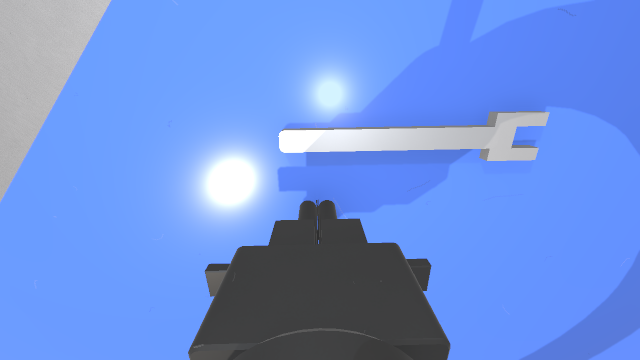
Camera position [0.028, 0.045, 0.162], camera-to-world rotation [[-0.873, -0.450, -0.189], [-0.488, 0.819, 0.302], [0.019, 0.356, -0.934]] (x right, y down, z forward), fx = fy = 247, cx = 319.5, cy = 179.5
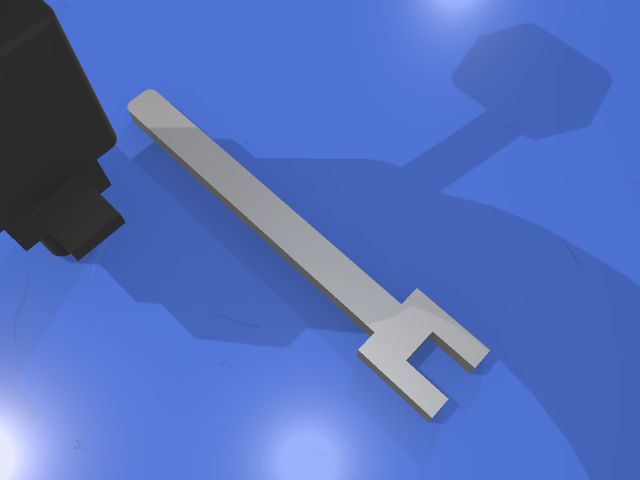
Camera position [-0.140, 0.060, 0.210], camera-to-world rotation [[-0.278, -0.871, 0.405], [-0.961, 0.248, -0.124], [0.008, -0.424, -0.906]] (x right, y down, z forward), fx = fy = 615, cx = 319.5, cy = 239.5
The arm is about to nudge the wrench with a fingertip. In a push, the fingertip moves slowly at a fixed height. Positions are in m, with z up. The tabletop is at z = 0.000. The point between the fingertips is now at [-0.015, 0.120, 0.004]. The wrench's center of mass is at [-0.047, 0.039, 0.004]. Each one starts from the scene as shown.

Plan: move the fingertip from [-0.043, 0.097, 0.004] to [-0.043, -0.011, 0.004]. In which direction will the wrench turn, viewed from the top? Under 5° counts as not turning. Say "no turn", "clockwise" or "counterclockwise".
clockwise

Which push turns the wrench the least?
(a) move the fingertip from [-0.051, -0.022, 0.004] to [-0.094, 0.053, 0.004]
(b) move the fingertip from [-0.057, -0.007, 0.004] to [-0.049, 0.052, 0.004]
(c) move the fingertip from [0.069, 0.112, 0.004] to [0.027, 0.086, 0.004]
(c)

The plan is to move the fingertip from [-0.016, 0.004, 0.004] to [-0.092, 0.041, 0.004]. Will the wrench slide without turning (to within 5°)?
No

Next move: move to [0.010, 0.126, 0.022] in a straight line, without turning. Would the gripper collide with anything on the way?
No

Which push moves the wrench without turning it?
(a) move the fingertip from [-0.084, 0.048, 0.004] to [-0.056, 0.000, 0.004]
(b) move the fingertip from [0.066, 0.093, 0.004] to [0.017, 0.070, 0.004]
(b)

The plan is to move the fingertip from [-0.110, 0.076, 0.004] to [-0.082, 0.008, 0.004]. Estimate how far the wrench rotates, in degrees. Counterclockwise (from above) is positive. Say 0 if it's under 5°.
22

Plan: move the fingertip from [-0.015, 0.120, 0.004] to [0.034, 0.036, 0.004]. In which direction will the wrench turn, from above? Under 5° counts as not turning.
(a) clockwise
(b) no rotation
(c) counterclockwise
a

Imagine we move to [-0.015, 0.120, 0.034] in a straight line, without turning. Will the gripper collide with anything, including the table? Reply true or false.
false

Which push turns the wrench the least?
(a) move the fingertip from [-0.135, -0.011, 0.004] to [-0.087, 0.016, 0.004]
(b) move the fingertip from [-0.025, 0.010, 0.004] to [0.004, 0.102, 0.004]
(a)

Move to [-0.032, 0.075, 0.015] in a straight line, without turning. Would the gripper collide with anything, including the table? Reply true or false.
false
